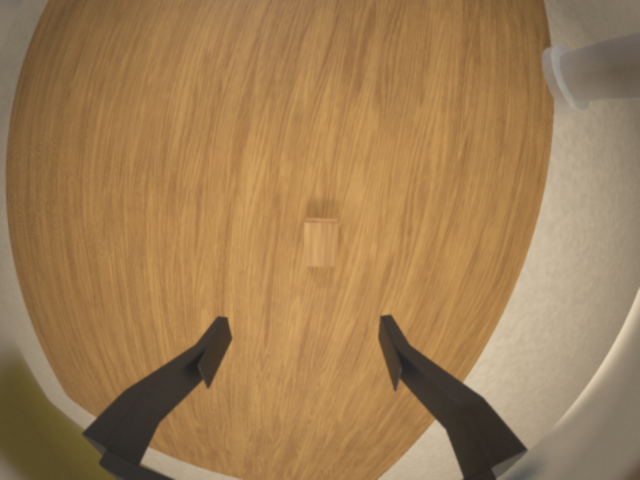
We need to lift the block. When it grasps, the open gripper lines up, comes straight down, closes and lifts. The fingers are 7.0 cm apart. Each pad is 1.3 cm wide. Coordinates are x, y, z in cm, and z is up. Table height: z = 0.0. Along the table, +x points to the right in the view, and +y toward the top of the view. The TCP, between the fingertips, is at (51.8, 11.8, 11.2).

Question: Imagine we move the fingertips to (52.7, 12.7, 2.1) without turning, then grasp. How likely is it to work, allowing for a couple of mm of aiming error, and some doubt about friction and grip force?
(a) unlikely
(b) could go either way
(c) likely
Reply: b

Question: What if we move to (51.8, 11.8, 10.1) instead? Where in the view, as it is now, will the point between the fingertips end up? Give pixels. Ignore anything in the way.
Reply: (304, 316)

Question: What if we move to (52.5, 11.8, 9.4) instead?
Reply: (318, 309)

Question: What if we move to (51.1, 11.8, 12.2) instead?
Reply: (285, 343)

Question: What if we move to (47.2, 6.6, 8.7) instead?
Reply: (241, 365)

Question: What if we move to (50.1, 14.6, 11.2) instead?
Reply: (260, 274)

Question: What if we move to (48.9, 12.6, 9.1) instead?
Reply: (251, 293)

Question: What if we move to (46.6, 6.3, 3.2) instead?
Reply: (251, 325)

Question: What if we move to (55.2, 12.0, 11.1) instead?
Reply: (376, 324)
